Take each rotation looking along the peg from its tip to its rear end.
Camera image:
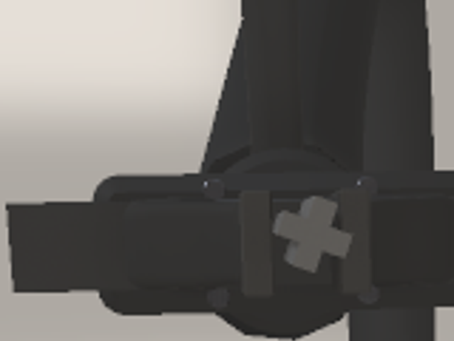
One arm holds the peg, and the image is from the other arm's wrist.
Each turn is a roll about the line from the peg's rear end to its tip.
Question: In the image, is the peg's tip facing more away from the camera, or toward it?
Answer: Toward

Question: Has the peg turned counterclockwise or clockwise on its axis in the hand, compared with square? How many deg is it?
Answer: 20 degrees clockwise

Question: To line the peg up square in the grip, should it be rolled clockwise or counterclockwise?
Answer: Counterclockwise
